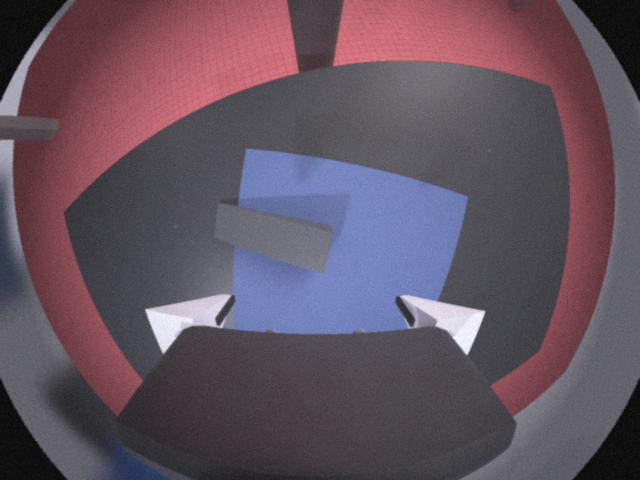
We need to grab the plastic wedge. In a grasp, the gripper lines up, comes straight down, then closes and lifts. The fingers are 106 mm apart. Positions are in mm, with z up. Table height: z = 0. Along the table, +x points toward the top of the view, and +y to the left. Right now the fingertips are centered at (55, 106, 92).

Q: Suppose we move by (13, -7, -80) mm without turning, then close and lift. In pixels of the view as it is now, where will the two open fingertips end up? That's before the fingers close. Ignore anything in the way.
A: (268, 246) and (376, 247)

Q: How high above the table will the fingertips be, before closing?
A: 12 mm

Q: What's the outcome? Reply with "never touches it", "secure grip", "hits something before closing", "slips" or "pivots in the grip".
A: hits something before closing
